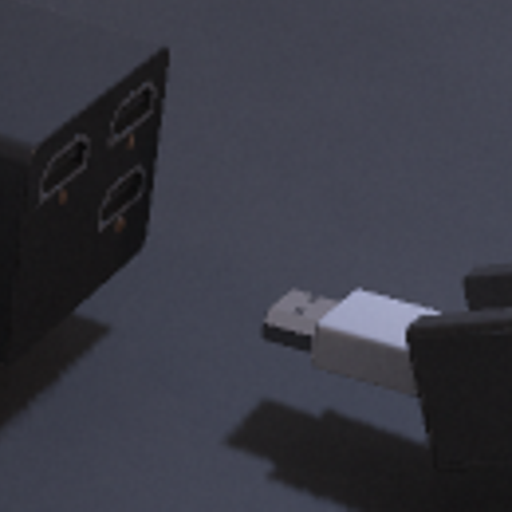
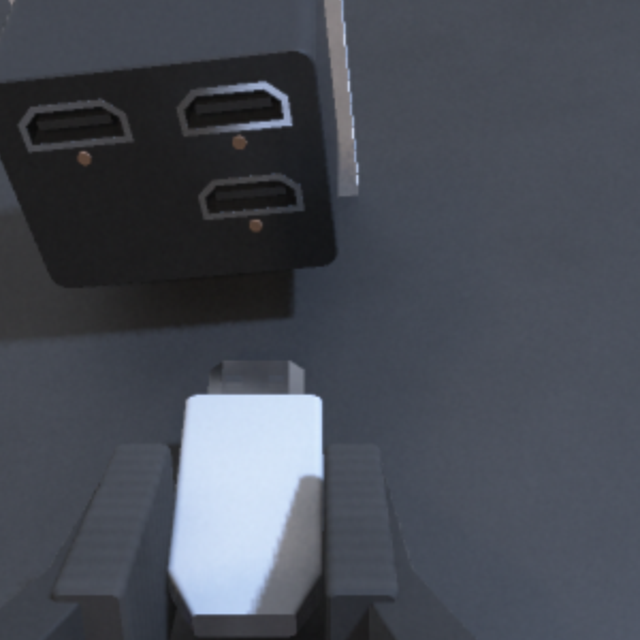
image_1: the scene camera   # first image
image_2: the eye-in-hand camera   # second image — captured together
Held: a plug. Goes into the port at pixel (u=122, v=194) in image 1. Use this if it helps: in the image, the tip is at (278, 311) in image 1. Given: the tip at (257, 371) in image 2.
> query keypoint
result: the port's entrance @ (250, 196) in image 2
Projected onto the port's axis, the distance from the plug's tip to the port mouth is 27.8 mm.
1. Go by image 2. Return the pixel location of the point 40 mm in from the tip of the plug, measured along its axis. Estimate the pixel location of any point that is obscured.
(246, 585)
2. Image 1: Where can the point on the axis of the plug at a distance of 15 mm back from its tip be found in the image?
(370, 337)
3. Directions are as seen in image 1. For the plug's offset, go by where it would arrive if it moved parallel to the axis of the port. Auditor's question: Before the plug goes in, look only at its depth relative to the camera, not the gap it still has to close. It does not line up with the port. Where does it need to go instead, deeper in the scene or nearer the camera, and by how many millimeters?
Nearer the camera, 5.9 mm
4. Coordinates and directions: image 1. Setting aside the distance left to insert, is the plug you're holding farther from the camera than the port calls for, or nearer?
Farther
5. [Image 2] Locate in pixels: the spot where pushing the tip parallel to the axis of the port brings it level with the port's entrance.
(265, 254)
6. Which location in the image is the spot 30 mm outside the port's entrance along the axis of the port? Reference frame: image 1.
(298, 253)
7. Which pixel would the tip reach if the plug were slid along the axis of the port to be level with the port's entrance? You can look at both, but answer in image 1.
(116, 255)
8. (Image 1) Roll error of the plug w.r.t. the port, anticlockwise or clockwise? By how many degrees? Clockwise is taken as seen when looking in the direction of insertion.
clockwise, 7°
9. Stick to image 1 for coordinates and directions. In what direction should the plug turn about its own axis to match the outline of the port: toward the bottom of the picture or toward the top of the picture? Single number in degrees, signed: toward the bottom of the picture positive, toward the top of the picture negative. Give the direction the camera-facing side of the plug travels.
7
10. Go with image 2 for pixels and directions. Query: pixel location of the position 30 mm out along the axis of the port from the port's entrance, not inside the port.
(238, 324)
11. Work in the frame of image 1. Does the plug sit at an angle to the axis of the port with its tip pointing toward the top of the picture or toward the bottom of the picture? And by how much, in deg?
down, 3°
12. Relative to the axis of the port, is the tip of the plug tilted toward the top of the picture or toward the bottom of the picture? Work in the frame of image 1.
down
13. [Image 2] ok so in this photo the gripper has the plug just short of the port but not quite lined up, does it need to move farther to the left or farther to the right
farther to the left
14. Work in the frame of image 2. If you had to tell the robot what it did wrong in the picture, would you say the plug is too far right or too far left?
I'd say it's too far right.
